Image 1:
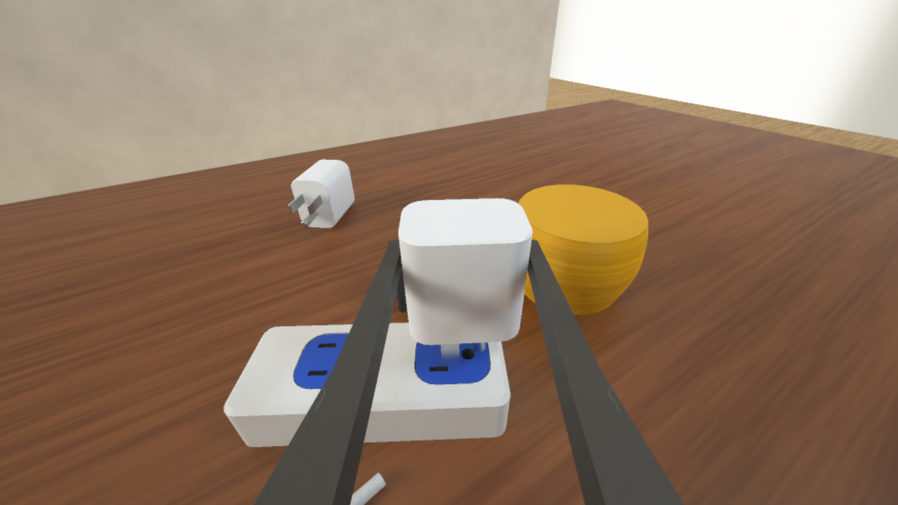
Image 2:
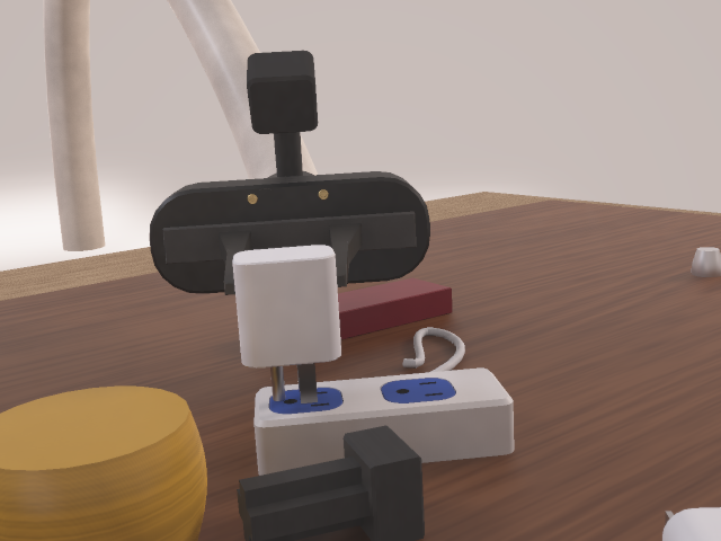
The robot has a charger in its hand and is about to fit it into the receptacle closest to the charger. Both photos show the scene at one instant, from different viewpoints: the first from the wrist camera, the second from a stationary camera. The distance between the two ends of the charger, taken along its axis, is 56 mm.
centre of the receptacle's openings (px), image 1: [452, 354]
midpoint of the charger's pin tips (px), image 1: [463, 348]
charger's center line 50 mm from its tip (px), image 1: [464, 236]
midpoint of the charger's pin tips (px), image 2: [294, 398]
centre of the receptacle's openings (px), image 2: [305, 400]
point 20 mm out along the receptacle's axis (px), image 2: [302, 350]
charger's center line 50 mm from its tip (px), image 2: [284, 270]
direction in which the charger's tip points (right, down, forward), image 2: [0.06, 0.98, 0.21]
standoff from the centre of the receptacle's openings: 1.5 mm
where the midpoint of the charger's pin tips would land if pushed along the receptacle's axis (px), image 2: [295, 402]
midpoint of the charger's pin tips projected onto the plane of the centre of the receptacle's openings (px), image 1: [463, 351]
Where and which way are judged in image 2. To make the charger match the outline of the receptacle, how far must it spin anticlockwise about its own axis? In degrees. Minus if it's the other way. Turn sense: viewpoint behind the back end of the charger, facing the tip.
-1.3
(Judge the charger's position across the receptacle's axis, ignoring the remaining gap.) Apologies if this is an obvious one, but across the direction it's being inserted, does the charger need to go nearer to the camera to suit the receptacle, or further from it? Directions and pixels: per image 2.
further
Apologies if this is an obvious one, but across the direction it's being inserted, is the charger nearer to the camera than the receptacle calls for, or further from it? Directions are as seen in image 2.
nearer
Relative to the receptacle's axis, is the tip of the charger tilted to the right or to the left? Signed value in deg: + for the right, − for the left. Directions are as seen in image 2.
0.0
